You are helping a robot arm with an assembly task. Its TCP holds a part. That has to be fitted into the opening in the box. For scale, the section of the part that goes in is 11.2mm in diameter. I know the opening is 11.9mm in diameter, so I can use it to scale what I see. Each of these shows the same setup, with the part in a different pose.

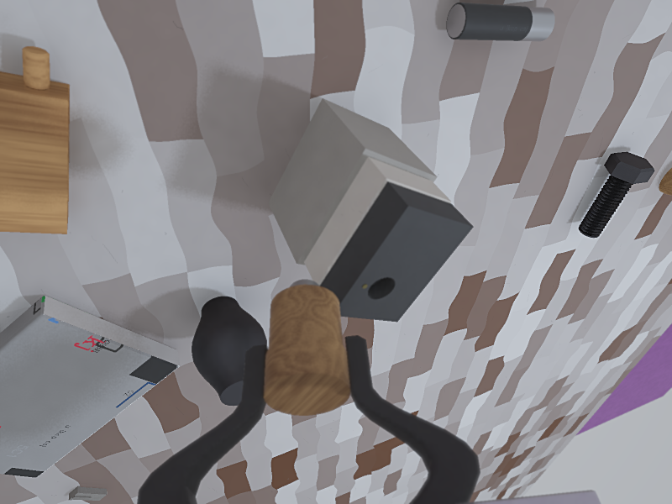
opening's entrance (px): (381, 288)
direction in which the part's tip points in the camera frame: [-0.07, -0.70, 0.71]

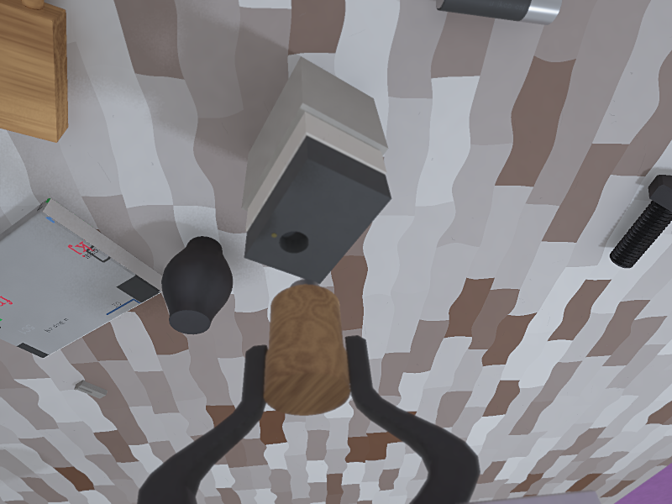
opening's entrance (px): (294, 242)
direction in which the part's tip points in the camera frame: [-0.07, -0.70, 0.71]

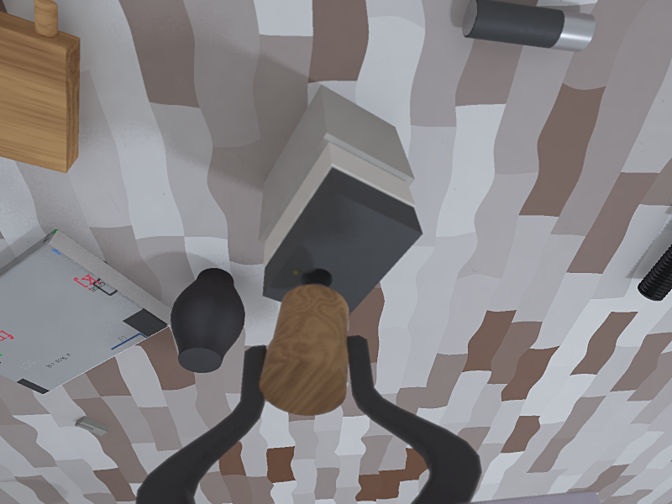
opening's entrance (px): (316, 279)
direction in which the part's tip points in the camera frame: [0.07, -0.60, 0.80]

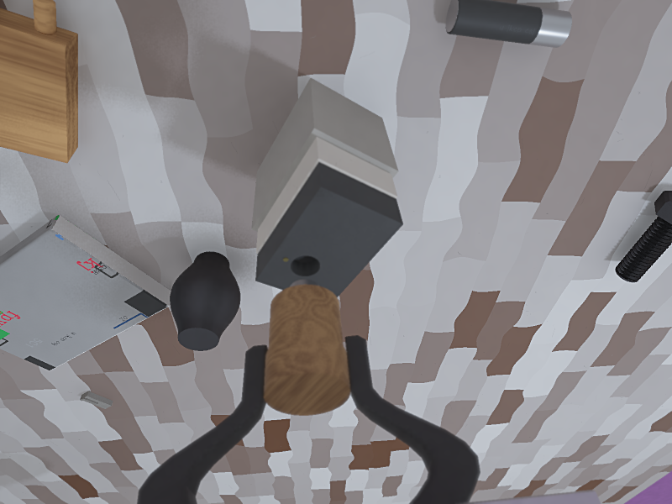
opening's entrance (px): (305, 266)
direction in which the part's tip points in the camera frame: [-0.07, -0.70, 0.71]

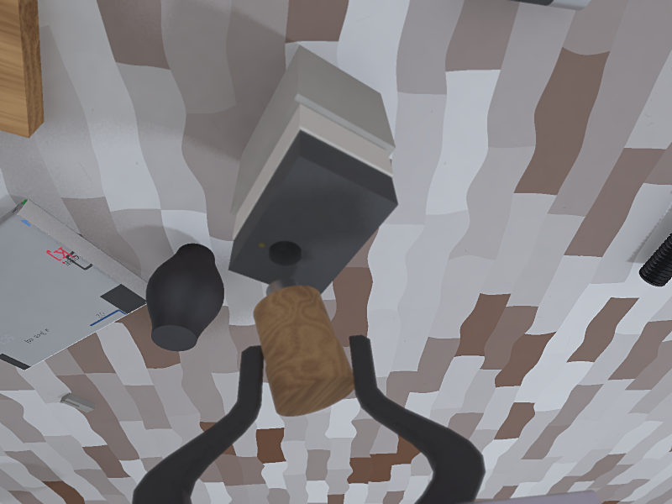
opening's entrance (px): (285, 253)
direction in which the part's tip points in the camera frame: [-0.33, -0.75, 0.57]

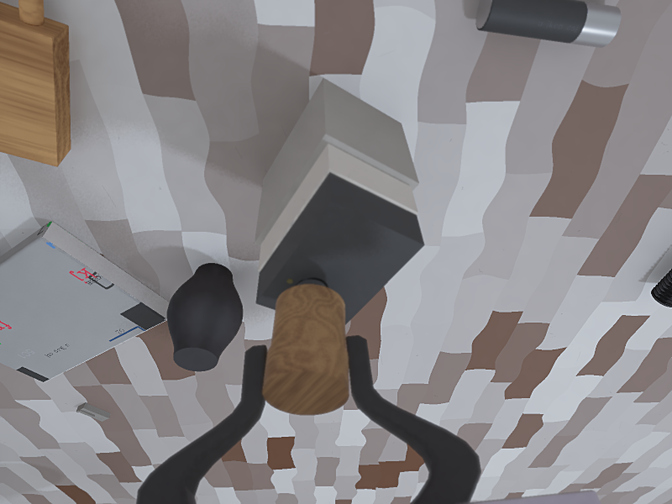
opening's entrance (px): (312, 288)
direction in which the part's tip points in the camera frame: [0.00, -0.68, 0.73]

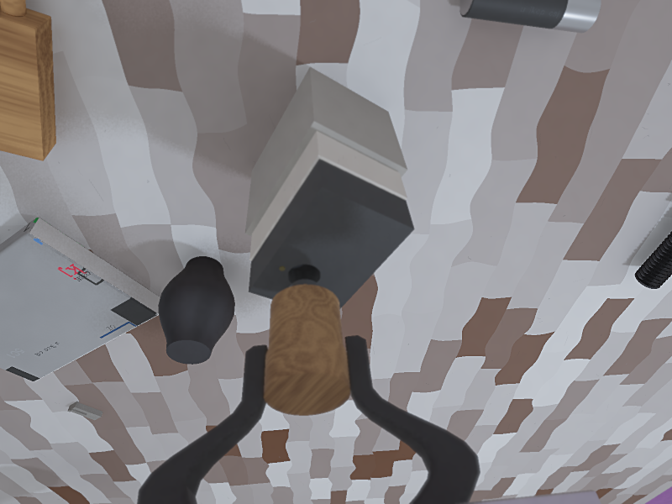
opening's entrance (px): (304, 275)
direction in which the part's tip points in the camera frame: [-0.07, -0.70, 0.71]

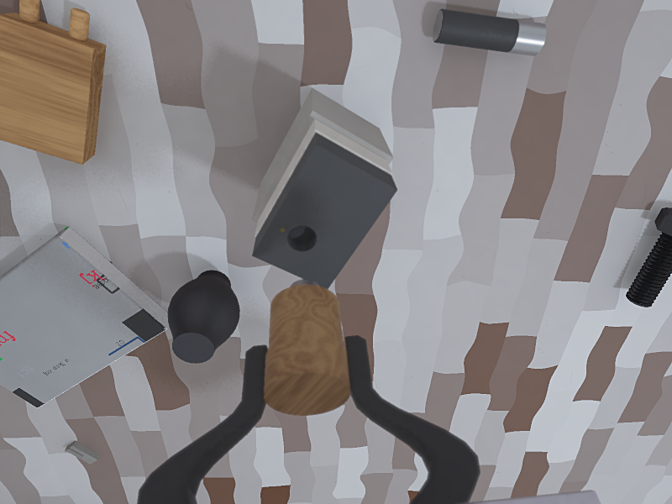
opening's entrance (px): (302, 238)
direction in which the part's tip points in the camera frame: [-0.07, -0.70, 0.71]
